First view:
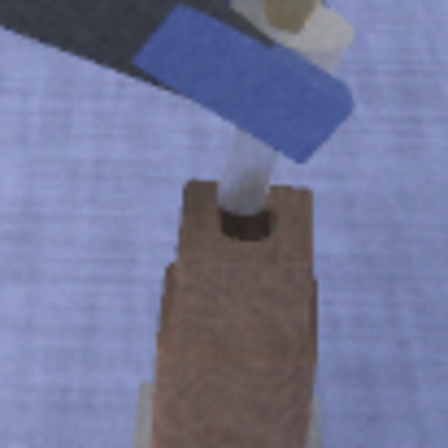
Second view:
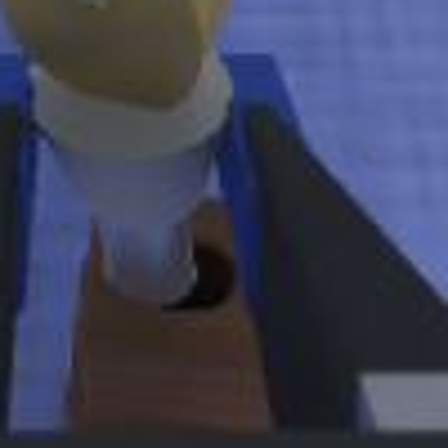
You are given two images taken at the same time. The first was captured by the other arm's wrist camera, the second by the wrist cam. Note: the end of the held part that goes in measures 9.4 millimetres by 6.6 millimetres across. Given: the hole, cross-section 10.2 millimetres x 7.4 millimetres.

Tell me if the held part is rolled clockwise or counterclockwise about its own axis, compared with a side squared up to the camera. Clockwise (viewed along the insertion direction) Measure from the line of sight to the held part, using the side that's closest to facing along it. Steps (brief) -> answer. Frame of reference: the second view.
Across its tip, its midline runs from (111, 265) to (190, 286)
Square to the camera, that would run from (108, 281) to (192, 270)
So it's rolled about 25° clockwise
Answer: clockwise
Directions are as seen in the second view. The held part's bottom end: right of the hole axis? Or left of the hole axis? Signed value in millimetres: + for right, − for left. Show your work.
Tip at (150, 275), hole at (186, 273)
Gap along the axis ≈ 0.8 mm
Pushed straight in, it lands at (150, 279)
Its miss has a component of 35.7 px left
Scale that way ≈ 9.54 px/mm
Offset = 35.7 / 9.54 = 3.7 mm
Answer: -3.7
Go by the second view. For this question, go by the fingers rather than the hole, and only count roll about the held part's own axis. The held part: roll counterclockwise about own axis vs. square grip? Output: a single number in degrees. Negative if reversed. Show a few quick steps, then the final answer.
Across its tip, its midline runs from (111, 265) to (190, 286)
Square in the fingers, that would run from (108, 278) to (192, 272)
So it's rolled about 21° clockwise
Answer: -21
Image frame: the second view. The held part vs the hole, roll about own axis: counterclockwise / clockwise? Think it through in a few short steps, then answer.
Across its tip, its midline runs from (111, 265) to (190, 286)
Matched to the hole, that would run from (109, 274) to (192, 277)
So it's rolled about 14° clockwise
Answer: clockwise
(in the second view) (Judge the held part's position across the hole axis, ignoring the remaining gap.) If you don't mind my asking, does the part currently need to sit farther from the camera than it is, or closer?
farther
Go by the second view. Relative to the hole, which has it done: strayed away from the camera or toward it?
toward
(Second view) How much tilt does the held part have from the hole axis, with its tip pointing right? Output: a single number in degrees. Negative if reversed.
4
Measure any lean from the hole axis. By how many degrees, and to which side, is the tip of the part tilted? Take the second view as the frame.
4° to the right
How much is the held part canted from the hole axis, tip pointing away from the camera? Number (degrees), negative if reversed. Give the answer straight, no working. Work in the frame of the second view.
-10
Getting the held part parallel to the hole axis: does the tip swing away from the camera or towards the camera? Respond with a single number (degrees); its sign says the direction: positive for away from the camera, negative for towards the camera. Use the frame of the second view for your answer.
10
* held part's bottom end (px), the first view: (240, 200)
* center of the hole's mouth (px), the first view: (246, 219)
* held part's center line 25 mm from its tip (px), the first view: (285, 38)
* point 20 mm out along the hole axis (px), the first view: (258, 93)
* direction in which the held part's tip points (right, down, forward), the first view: [-0.16, 0.85, 0.50]
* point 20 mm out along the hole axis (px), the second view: (188, 171)
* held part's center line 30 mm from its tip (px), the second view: (124, 69)
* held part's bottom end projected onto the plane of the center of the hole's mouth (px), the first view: (240, 205)
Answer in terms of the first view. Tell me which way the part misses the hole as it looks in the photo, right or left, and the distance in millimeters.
Left, 1.1 millimeters
